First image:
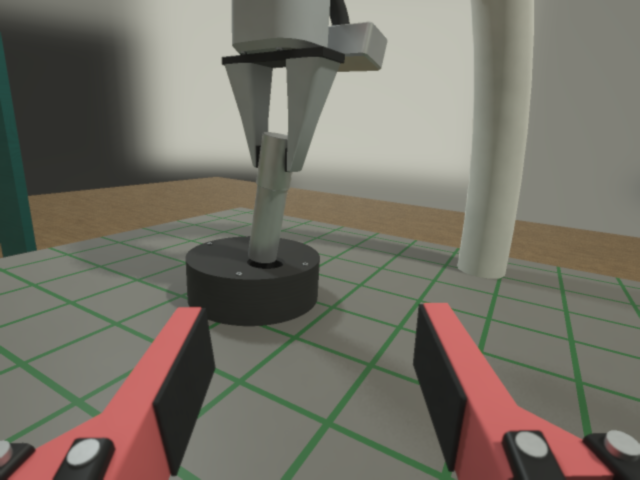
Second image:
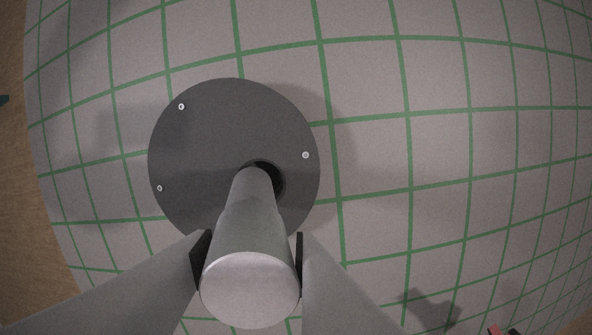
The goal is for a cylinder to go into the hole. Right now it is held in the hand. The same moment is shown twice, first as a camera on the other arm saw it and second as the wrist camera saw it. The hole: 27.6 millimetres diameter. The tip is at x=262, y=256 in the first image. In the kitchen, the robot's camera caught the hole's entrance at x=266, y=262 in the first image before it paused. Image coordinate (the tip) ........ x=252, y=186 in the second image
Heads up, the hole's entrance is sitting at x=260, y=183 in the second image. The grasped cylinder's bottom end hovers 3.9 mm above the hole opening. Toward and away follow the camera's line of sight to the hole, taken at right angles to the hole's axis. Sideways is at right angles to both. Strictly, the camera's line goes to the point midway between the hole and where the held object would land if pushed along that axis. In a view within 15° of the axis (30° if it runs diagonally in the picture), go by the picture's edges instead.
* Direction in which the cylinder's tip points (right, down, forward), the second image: [-0.15, -0.23, 0.96]

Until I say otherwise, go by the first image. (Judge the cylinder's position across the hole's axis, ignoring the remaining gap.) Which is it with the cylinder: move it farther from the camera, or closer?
Move it closer to the camera, 3 mm.

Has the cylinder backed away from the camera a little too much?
Yes

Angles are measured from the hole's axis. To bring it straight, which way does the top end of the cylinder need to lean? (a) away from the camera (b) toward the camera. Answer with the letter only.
a
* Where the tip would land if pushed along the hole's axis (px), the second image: x=253, y=184
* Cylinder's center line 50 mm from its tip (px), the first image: x=270, y=199
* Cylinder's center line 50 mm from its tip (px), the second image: x=250, y=219
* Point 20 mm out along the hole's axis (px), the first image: x=266, y=238

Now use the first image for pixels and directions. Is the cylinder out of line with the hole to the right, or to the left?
left

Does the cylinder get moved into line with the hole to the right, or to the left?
right
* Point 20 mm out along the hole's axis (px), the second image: x=254, y=194
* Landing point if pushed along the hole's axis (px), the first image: x=262, y=260

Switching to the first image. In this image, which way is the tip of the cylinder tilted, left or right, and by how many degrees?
Left, 7 degrees

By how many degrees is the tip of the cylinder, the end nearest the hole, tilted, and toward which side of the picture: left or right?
7° to the left
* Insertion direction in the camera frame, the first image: [-0.06, 0.96, 0.28]

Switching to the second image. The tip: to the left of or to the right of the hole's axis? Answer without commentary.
Left

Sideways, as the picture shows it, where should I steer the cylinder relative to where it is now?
Further right
